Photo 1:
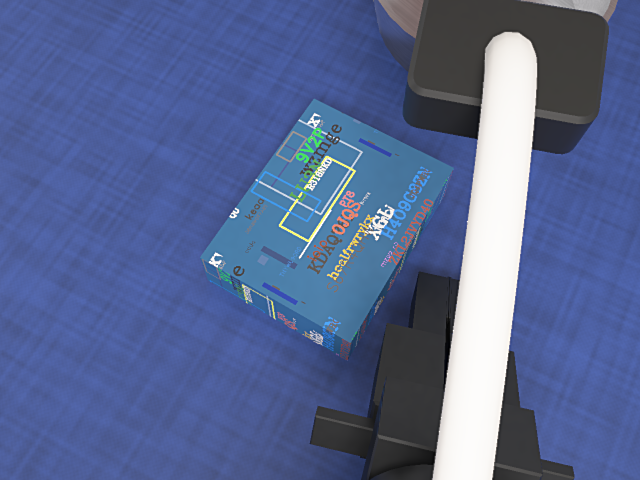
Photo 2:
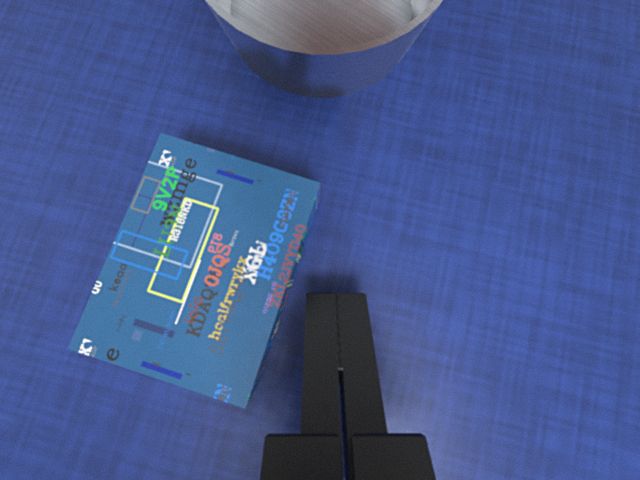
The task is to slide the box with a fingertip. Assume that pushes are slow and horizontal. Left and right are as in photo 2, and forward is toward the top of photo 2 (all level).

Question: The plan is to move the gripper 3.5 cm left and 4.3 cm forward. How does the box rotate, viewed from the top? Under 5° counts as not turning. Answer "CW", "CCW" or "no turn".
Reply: CCW
